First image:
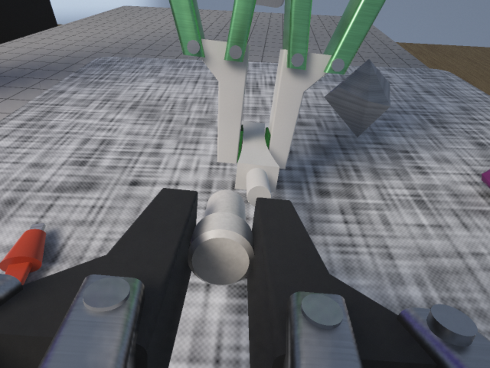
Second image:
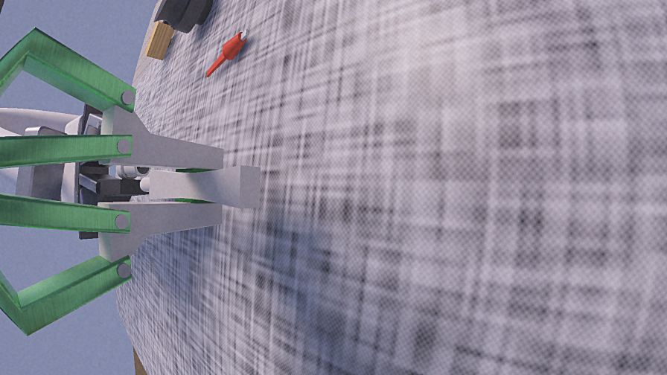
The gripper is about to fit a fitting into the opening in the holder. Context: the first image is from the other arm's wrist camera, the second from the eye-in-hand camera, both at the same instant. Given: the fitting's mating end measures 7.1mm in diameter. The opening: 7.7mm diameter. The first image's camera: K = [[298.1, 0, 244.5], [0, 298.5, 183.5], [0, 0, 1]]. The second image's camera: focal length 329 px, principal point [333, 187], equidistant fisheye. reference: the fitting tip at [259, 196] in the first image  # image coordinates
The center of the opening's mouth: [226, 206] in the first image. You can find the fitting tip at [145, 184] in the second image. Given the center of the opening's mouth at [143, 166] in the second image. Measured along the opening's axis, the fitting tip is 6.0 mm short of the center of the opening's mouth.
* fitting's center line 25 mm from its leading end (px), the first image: [255, 166]
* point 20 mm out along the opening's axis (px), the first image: [228, 179]
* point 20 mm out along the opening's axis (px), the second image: [161, 165]
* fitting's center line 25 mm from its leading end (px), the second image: [169, 185]
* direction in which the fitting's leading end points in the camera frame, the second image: [-0.85, -0.02, 0.52]
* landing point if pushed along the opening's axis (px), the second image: [140, 184]
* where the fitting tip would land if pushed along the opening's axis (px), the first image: [260, 206]
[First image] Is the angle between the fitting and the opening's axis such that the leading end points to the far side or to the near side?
far side
